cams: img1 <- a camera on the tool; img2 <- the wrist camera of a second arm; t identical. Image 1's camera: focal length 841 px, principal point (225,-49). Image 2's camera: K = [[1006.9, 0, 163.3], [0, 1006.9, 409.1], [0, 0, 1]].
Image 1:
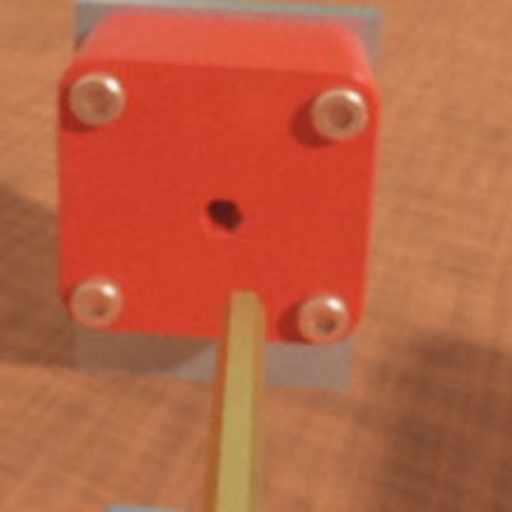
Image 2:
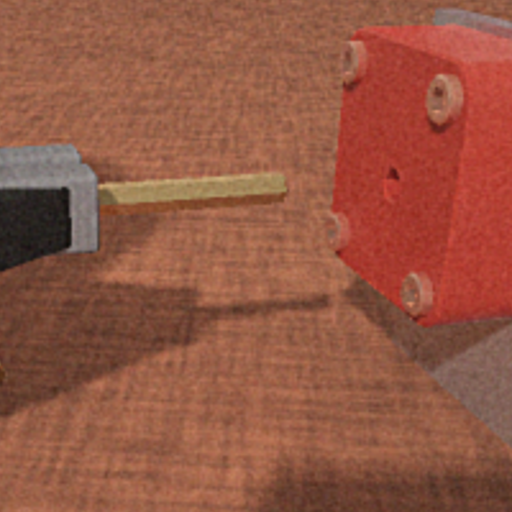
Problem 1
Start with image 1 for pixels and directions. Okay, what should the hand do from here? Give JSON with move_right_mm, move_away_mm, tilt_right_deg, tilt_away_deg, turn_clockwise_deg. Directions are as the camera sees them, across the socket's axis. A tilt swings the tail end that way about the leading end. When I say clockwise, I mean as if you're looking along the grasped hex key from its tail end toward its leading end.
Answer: {"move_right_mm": -3.4, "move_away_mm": 2.0, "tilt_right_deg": 0, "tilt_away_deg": 0, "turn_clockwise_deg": 0}
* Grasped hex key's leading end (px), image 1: (243,307)
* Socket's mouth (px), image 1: (221,218)
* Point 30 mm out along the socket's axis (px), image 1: (202,387)
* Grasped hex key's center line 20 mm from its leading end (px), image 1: (234,461)
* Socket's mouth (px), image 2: (391,184)
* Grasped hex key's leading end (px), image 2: (282,187)
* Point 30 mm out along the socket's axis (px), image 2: (213,197)
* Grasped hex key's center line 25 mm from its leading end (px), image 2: (122,198)
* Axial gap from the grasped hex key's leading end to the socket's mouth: 20 mm
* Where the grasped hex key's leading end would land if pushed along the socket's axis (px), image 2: (402,179)
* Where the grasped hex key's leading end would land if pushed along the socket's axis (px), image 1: (248,207)
